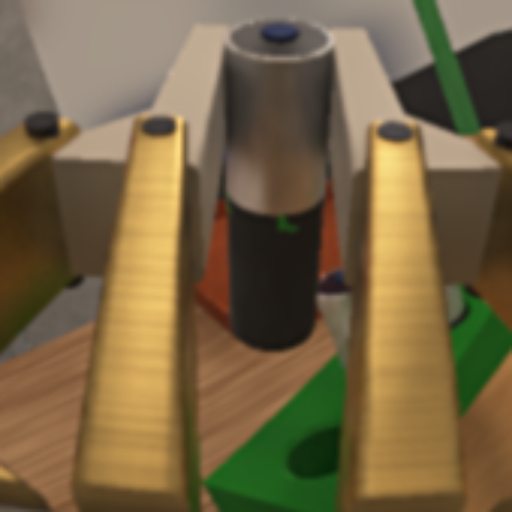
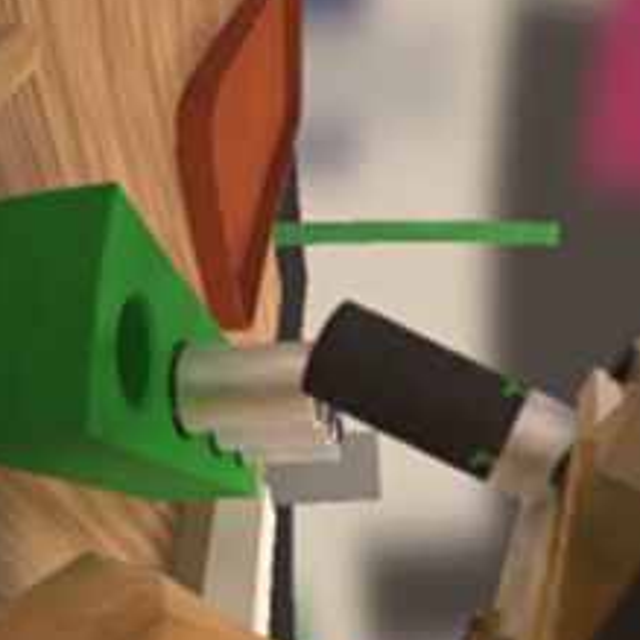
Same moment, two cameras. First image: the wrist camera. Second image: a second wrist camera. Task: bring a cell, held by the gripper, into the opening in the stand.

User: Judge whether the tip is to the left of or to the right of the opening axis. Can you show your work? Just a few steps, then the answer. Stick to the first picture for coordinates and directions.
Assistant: Tip at [272, 322], opening at [323, 447]
Gap along the axis ≈ 35.1 mm
Pushed straight in, it lands at [326, 445]
Its miss has a component of 4.1 px to the right
Scale that way ≈ 4.33 px/mm
Offset = 4.1 / 4.33 = 0.9 mm
So: right
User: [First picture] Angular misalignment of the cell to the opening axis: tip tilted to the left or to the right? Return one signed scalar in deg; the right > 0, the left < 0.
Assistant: -17
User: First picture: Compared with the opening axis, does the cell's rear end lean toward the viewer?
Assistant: yes
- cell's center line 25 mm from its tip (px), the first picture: [274, 231]
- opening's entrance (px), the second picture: [138, 353]
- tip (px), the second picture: [326, 346]
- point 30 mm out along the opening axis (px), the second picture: [297, 344]
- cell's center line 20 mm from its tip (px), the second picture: [426, 395]
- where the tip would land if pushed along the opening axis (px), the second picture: [140, 356]
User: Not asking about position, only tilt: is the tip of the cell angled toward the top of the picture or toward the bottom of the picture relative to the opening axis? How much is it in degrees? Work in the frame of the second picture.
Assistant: up, 27°
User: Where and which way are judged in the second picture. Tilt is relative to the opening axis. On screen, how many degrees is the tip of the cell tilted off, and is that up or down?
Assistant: 27°, up
